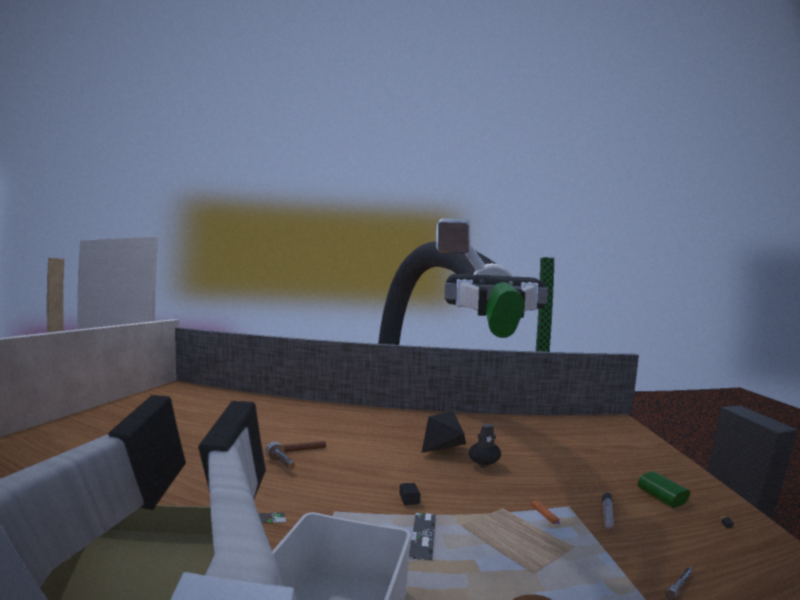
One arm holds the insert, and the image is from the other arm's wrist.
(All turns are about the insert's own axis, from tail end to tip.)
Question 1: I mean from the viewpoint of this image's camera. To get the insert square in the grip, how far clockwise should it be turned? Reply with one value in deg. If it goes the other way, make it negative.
-18

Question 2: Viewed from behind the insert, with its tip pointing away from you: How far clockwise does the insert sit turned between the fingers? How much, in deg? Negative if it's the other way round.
-18
